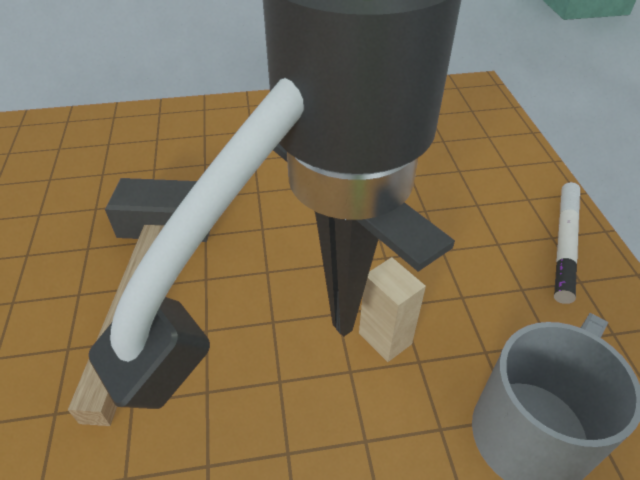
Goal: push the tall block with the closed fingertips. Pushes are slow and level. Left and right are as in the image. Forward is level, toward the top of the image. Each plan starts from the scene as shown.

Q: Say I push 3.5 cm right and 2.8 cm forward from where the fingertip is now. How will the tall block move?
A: It starts to tip over.

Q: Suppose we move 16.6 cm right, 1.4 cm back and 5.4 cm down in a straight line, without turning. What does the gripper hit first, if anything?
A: The mug

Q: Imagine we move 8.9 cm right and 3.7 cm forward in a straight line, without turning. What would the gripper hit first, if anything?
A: The tall block
